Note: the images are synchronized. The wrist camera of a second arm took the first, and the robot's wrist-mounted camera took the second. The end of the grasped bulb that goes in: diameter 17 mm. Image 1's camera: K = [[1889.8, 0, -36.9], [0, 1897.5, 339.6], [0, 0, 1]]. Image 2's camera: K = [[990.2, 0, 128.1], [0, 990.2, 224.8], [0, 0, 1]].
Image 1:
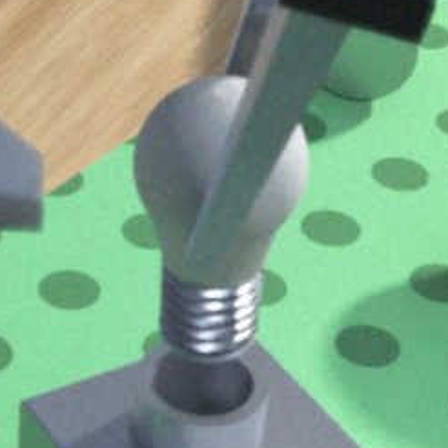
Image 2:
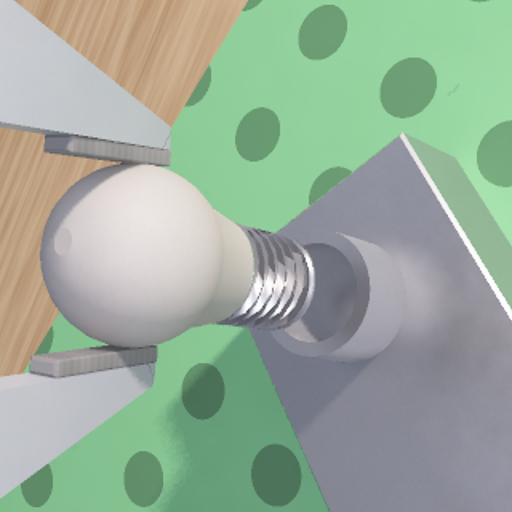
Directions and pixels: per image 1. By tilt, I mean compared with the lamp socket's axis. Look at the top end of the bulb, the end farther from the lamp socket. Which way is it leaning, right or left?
Left
